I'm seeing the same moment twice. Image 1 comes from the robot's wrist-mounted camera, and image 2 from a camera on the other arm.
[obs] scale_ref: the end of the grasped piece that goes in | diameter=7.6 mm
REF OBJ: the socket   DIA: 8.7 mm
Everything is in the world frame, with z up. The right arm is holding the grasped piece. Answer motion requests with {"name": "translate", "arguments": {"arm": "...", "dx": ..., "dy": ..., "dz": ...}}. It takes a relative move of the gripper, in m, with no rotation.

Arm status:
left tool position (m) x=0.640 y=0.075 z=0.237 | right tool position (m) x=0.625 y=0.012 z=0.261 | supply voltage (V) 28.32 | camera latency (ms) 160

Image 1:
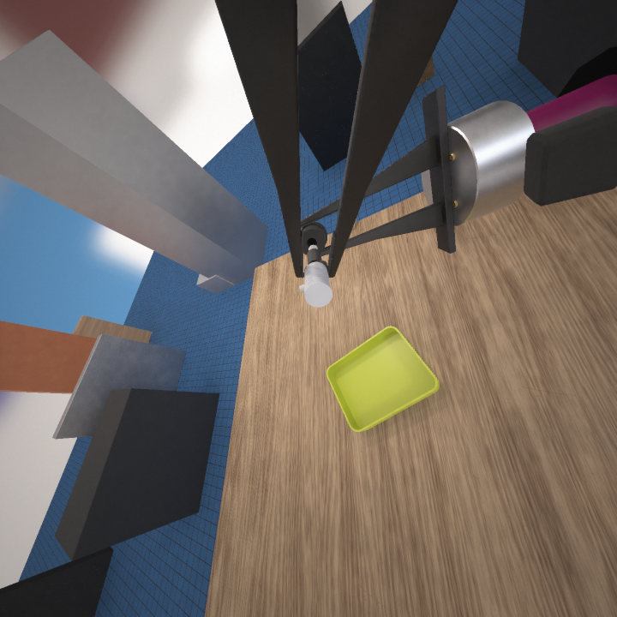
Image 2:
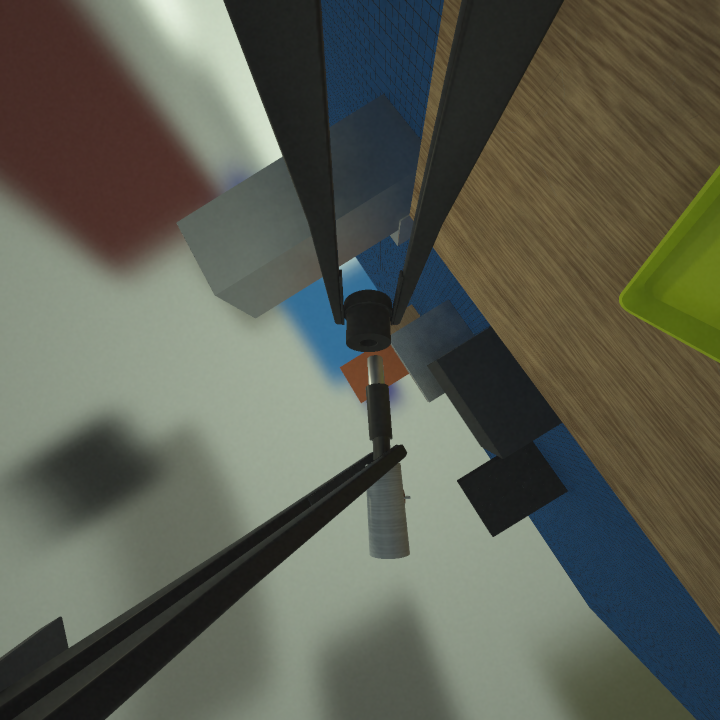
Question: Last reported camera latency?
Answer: 160 ms

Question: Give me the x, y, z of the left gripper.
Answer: x=0.640 y=0.075 z=0.237
